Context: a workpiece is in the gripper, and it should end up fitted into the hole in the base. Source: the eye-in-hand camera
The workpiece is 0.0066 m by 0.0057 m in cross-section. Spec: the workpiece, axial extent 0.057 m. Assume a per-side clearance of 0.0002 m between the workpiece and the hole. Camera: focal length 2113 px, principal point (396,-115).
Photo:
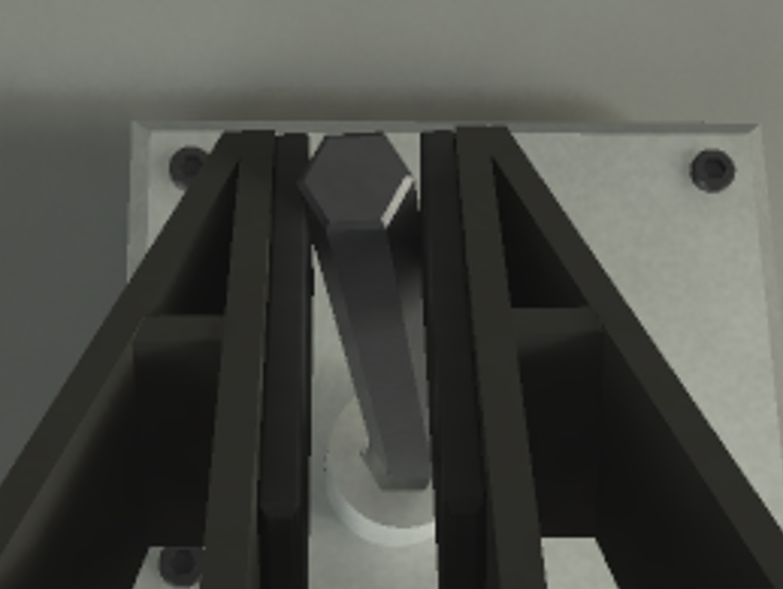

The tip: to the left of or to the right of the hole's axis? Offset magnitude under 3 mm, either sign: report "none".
none
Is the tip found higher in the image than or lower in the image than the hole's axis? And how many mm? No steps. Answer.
0 mm
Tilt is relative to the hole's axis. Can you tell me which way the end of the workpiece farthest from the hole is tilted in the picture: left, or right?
Left
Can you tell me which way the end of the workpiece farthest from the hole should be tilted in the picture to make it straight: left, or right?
Right
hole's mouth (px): (402,453)
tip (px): (412,443)
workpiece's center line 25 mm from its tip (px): (391,349)
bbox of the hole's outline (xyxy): [361, 415, 442, 491]
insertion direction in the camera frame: [-0.08, 0.46, 0.89]
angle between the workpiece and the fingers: 56°
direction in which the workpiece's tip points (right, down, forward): [0.06, 0.49, 0.87]
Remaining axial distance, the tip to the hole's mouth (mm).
Unclear when looking along the axis: roughly 0 to 9 mm. A look from the side would settle it.
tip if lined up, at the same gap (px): (407,439)
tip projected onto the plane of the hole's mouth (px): (407,457)
